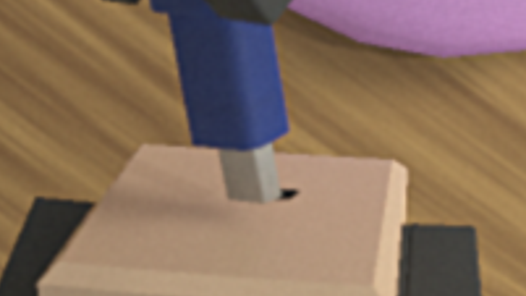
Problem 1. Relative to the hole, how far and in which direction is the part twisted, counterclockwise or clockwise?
It's twisted 28° clockwise.

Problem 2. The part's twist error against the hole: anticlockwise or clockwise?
The twist error is clockwise.

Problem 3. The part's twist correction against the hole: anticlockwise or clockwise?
The twist correction is anticlockwise.

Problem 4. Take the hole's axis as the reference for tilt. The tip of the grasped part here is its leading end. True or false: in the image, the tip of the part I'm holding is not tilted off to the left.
True

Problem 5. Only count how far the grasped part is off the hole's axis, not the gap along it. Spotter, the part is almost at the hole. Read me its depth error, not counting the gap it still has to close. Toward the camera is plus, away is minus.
+6.1 mm

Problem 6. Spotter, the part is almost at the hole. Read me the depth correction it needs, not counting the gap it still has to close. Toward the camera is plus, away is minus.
-6.1 mm

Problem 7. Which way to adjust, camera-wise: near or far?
Far.

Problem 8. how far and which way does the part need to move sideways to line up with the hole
1.3 mm right

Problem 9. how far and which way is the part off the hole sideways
1.3 mm left
